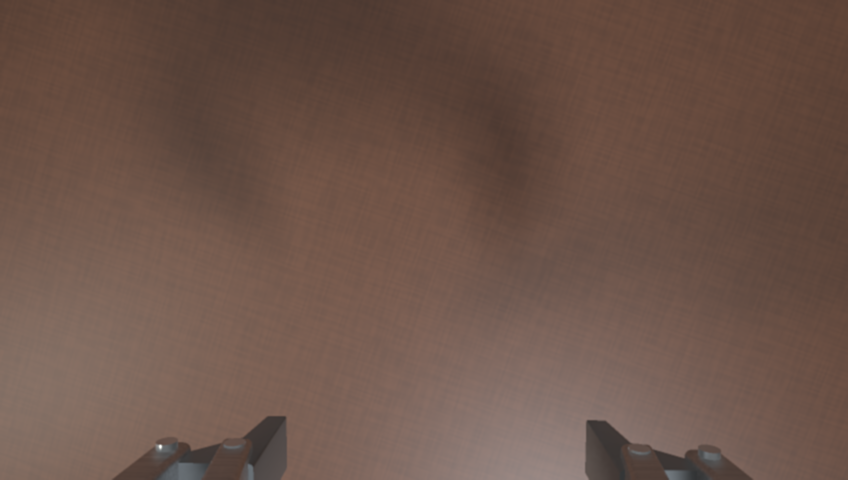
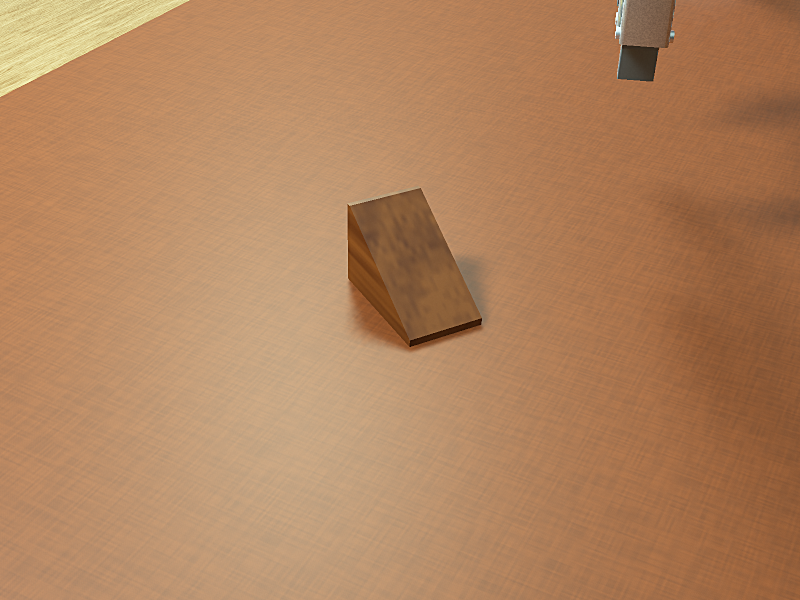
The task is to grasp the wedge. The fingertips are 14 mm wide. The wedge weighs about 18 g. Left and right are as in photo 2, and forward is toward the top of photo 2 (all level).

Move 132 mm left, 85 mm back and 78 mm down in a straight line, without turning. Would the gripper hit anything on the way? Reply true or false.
true
